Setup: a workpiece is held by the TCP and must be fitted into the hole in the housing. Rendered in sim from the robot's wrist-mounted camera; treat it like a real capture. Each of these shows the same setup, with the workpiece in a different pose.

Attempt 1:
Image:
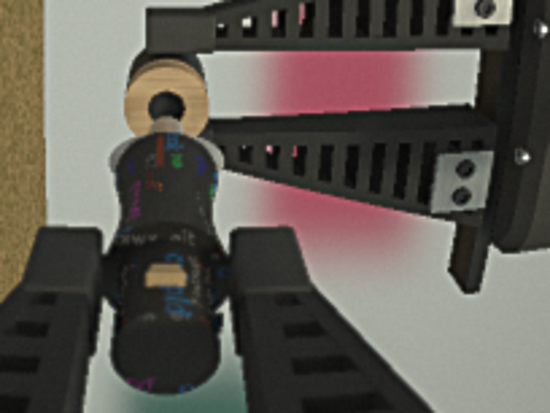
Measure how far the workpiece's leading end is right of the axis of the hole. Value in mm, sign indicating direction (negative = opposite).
0
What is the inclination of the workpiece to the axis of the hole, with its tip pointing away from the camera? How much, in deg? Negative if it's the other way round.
0
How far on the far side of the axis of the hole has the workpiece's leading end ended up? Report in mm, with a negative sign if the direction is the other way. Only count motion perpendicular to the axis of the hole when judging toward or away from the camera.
0

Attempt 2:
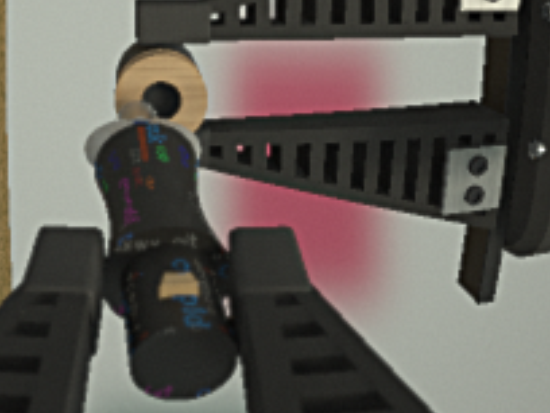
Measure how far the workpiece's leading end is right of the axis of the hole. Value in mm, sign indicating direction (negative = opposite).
-5
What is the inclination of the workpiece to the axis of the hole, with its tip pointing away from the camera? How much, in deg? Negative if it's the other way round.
-9
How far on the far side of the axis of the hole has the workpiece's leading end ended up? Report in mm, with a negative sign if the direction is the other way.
2

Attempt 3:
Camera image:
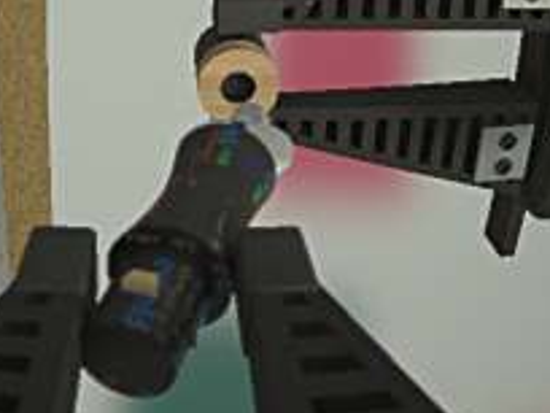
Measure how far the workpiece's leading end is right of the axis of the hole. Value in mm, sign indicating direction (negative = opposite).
1
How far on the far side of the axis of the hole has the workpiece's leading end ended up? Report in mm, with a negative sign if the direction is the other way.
-4

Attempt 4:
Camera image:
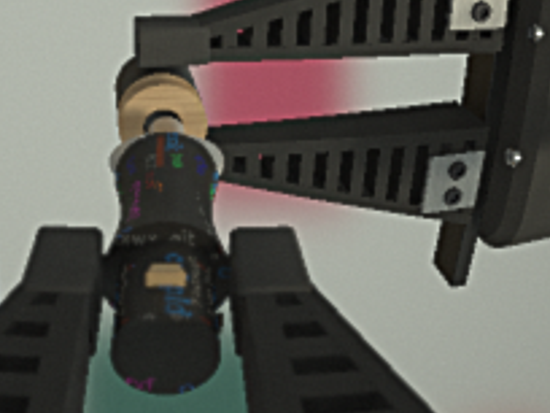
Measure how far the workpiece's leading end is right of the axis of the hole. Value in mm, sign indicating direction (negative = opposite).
0
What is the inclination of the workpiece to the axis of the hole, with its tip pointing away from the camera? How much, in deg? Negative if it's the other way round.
5
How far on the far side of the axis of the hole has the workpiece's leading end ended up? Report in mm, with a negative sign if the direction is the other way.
-2

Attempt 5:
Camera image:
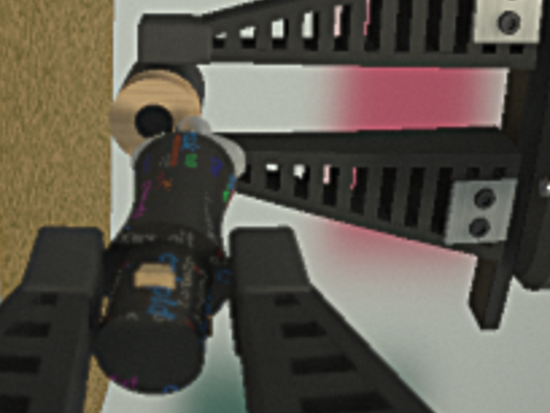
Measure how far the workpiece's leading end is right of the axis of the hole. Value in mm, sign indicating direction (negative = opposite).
9
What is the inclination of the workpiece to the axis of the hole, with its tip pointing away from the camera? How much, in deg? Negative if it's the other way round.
0

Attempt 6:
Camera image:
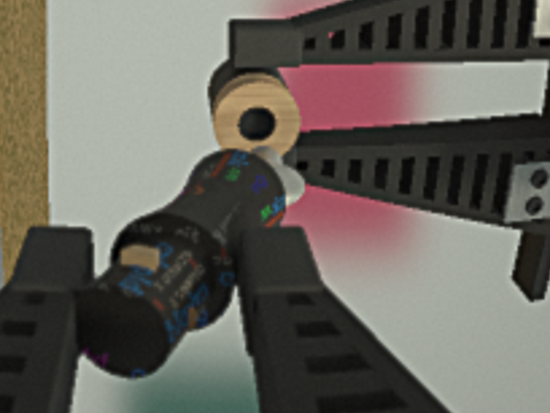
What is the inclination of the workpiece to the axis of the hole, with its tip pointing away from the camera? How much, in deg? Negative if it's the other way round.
13
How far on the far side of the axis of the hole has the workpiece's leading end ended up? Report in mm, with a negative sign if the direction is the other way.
3
